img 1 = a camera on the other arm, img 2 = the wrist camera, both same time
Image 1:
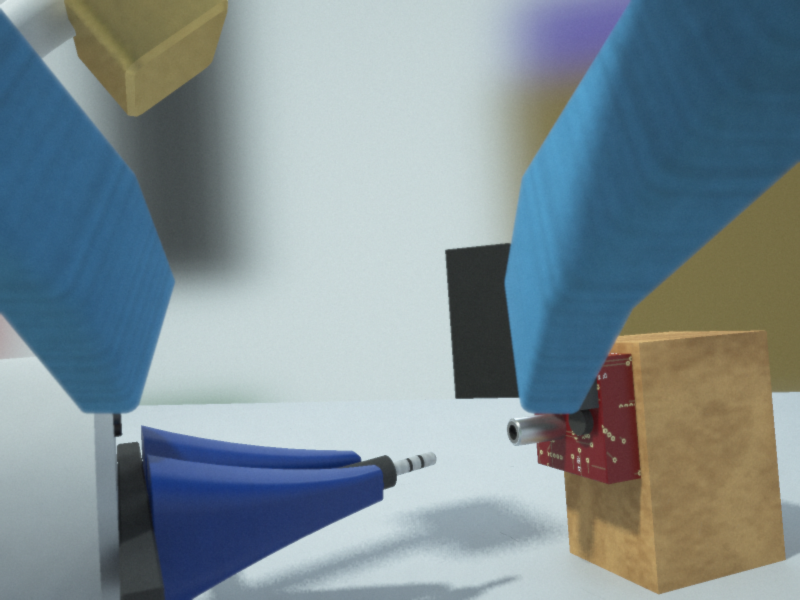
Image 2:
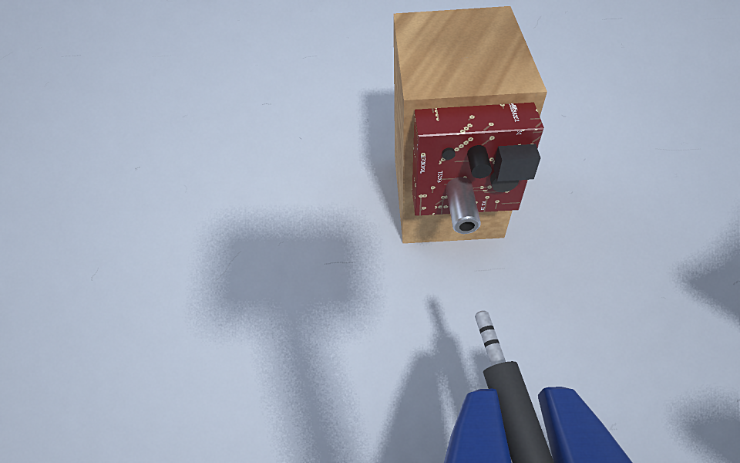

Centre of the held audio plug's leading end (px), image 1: [433, 457]
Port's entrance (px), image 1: [513, 432]
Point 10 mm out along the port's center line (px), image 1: [481, 436]
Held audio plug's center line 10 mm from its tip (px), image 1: [401, 467]
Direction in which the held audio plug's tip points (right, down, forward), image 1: [0.84, -0.12, 0.52]
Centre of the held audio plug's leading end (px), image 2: [480, 312]
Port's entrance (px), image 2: [466, 226]
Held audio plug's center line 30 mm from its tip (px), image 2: [525, 440]
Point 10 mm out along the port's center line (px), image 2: [472, 256]
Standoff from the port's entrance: 2.4 cm
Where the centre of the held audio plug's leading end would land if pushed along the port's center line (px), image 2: [465, 234]
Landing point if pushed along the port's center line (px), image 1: [514, 445]

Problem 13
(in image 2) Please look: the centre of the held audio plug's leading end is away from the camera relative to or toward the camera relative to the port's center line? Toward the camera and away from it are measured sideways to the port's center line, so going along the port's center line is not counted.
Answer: Away

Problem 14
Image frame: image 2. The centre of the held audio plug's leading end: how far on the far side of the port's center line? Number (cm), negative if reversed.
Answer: 0.4

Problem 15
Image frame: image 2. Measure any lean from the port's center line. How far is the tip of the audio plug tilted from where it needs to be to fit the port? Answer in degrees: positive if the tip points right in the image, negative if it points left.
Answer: -8°

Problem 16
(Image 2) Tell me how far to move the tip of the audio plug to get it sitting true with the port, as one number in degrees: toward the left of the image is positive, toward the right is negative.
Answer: -8°

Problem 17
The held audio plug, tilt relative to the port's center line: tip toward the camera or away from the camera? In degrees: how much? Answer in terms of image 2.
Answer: Toward, 7°

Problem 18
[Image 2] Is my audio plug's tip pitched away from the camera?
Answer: No.

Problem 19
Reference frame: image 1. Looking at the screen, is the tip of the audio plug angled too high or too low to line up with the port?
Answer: Too high

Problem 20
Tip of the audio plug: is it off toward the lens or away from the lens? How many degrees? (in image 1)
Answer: Away from the lens, 8°

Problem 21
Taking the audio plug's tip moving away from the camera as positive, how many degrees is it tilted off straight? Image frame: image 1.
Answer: 8°
